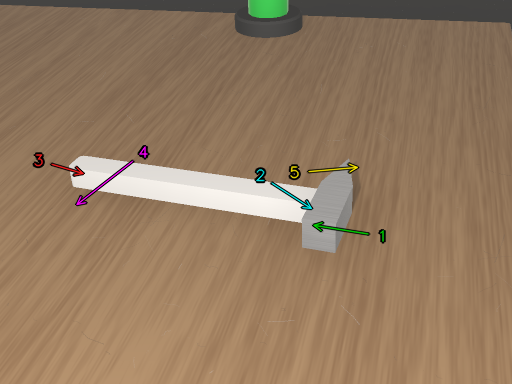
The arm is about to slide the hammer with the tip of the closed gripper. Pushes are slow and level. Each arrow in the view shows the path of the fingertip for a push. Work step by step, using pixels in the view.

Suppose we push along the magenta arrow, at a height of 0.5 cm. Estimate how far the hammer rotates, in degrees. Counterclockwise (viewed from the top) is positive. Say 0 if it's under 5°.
Center of mass: (312, 205)
Path: (132, 161) to (77, 204)
Looking along the push, its line passes 17.7 cm right of the center of mass.
Pushing on the right turns it counterclockwise.
Answer: 19
